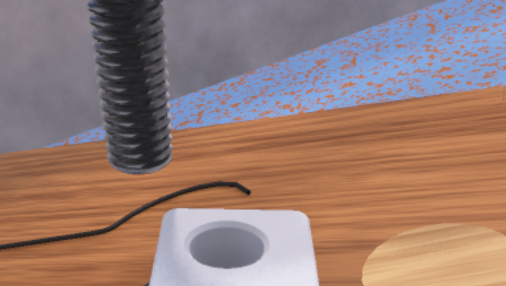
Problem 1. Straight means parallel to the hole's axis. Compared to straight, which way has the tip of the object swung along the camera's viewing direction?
Away from the camera
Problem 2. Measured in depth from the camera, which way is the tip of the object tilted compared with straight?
Away from the camera
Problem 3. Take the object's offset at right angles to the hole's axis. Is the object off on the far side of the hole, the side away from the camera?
Yes
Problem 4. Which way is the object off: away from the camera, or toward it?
away
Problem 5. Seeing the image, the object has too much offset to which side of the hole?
The left
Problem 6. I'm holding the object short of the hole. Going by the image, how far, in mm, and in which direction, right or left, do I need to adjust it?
11.9 mm, right
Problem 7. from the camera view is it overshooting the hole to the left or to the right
to the left
